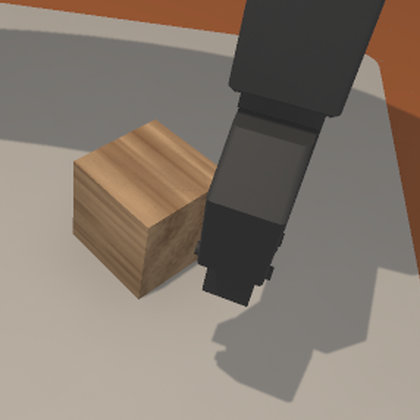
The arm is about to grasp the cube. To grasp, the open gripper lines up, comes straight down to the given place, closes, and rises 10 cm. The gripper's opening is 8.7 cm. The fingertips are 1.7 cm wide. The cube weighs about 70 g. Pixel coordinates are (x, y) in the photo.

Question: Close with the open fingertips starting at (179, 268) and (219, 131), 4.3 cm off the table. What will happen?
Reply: It slips out as the fingers close.
